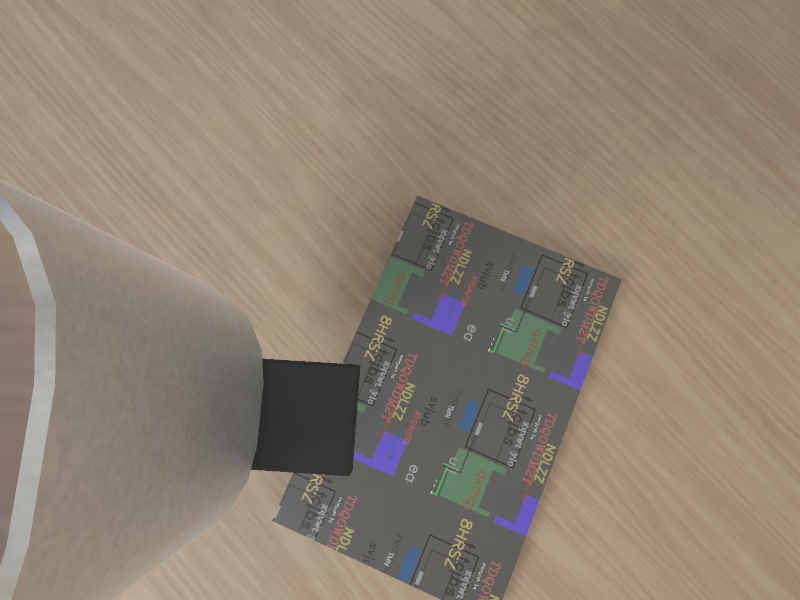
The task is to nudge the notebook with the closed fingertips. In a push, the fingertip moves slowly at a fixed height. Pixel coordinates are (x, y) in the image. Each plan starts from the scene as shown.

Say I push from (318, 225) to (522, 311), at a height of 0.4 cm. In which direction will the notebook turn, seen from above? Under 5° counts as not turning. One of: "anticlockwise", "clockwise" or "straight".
clockwise

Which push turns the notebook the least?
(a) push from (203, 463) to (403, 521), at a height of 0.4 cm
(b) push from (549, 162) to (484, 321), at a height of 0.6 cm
(b)

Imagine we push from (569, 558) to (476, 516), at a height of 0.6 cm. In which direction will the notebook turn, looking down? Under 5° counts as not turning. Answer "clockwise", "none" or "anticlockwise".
clockwise

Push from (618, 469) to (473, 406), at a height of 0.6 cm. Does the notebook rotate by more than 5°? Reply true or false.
false

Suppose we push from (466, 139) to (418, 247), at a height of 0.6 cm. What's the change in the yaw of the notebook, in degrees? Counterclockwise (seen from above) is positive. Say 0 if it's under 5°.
10

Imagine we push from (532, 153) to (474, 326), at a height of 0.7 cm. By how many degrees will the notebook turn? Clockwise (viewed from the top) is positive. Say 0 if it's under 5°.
0
